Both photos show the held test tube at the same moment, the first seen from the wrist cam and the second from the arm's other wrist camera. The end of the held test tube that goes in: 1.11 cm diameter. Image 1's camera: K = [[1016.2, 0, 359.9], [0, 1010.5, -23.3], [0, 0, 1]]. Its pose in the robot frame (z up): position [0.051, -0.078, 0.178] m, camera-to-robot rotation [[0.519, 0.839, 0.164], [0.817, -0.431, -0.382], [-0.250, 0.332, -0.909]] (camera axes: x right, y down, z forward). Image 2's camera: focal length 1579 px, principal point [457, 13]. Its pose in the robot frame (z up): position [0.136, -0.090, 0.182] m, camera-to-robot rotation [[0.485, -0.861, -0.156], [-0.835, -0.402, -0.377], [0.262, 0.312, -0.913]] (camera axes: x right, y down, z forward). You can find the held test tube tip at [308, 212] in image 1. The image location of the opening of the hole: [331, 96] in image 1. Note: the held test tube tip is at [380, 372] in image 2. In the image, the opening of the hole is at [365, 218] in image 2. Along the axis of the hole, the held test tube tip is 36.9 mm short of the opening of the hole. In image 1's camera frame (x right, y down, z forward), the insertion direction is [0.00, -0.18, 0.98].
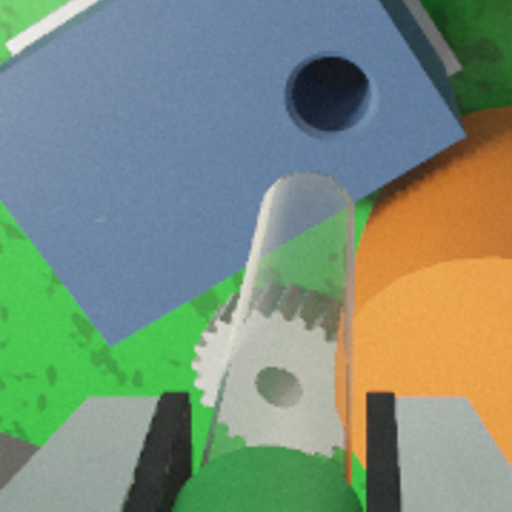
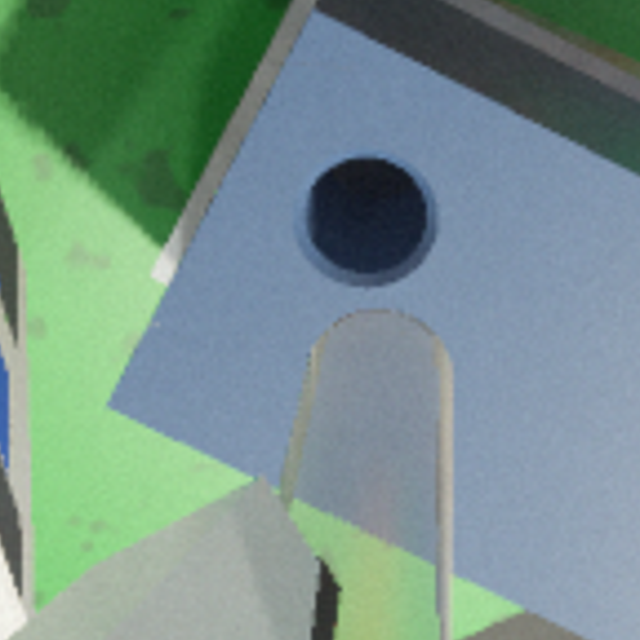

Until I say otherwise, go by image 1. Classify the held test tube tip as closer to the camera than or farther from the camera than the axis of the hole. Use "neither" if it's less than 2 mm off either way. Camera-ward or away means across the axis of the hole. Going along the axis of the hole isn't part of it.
Farther
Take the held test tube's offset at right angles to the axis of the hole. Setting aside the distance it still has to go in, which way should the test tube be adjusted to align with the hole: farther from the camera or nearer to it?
Nearer
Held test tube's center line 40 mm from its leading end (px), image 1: [282, 421]
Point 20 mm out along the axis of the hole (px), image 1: [327, 141]
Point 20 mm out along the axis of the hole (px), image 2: [352, 291]
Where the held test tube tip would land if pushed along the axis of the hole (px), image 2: [398, 220]
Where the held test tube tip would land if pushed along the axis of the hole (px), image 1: [320, 113]
